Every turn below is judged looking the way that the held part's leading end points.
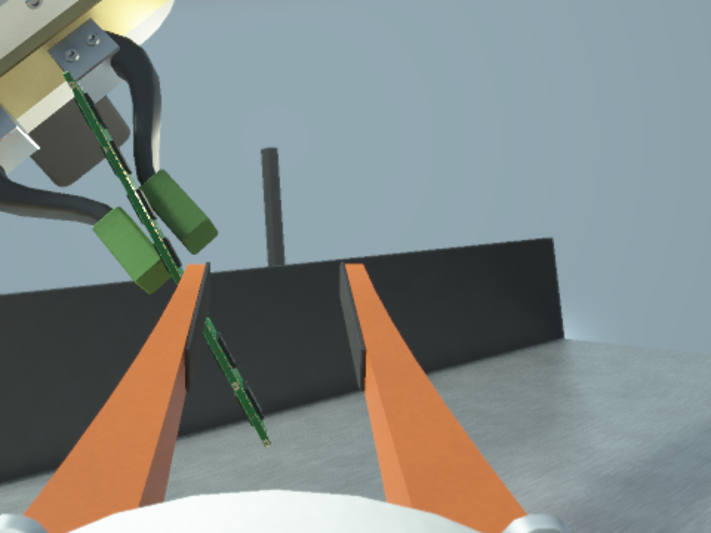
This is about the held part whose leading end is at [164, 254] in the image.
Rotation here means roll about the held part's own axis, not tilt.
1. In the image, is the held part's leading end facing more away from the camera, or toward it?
toward
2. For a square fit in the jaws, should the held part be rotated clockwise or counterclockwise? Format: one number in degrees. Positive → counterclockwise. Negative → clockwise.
-12
